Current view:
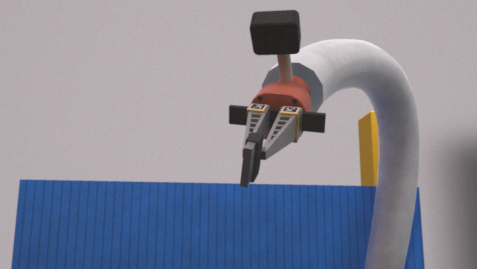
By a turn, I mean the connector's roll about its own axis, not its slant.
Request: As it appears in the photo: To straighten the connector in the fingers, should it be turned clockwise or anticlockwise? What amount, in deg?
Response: 6.3 degrees anticlockwise
